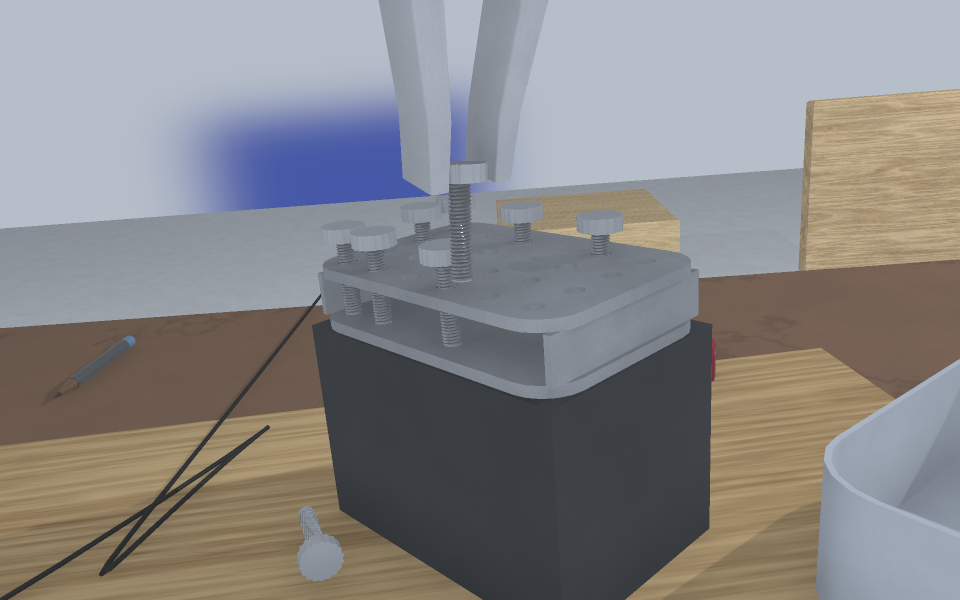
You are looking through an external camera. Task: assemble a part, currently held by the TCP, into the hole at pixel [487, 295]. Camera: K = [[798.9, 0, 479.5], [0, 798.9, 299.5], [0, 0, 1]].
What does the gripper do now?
Tilt the part's top 3 degrees left and 4 degrees toward the camera, pivoting on its tip. Shift the part 9 mm right and 10 mm away from the camera. Then push it straight in.
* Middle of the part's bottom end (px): (462, 280)
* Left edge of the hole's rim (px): (475, 296)
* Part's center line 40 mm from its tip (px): (458, 164)
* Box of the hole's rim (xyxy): [475, 292, 499, 299]
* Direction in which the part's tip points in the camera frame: [0.02, 0.97, 0.23]
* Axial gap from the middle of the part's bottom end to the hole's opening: 10 mm
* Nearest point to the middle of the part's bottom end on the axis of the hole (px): (485, 270)
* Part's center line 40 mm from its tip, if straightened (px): (451, 165)
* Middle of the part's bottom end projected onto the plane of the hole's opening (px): (464, 306)
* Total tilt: 6 degrees
